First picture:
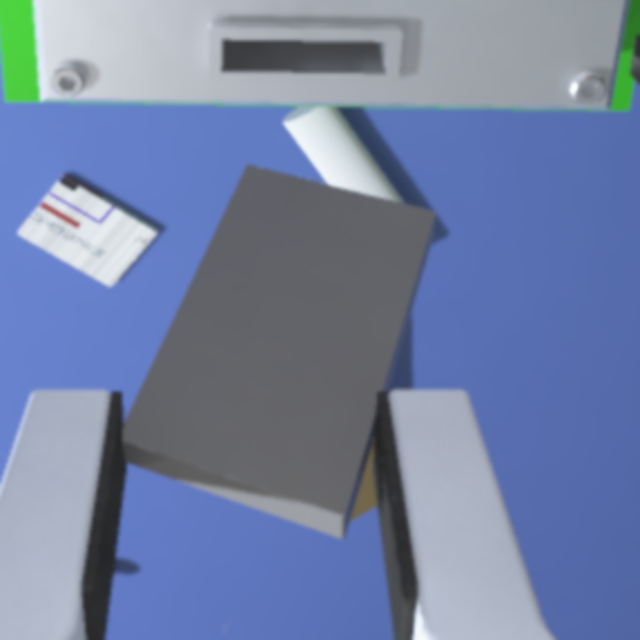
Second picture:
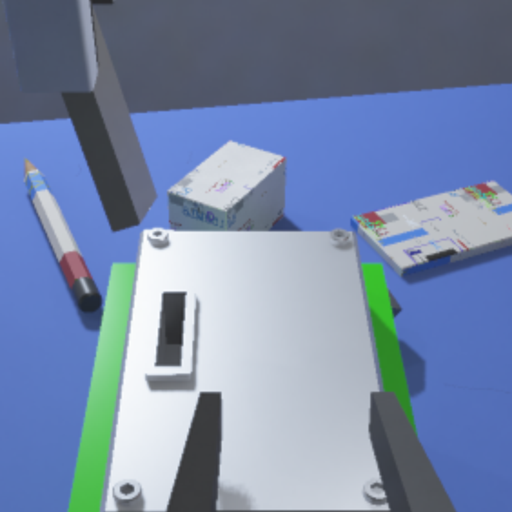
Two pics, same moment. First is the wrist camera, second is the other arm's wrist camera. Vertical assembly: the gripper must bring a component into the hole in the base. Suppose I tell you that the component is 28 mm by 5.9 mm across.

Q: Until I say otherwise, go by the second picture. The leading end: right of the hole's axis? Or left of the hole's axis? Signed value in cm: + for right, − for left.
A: -0.56

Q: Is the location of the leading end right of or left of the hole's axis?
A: Left
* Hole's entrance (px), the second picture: (171, 327)
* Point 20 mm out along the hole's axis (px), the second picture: (166, 259)
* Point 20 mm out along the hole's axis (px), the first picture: (310, 116)
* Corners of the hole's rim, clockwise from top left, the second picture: (162, 291), (186, 291), (181, 367), (154, 367)
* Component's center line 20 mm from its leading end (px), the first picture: (295, 314)
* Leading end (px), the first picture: (339, 199)
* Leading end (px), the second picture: (136, 213)
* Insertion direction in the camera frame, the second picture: [-0.01, 0.73, 0.69]
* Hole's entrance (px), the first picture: (304, 56)
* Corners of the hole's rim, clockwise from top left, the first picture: (221, 39), (388, 41), (385, 74), (221, 71)
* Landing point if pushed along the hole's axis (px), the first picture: (324, 83)

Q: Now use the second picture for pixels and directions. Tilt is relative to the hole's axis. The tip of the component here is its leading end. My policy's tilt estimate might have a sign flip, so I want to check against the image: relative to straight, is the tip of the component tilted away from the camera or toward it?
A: The tip is tilted toward the camera.

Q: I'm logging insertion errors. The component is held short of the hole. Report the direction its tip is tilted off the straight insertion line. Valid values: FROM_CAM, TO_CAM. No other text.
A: TO_CAM
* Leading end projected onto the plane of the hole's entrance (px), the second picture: (148, 337)
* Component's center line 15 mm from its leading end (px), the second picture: (112, 144)

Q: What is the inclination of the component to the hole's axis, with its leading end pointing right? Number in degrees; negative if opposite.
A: 15

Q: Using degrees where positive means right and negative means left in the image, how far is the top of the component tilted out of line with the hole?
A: -15°

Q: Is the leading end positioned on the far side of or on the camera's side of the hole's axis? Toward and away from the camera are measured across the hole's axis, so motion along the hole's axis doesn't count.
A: Camera's side
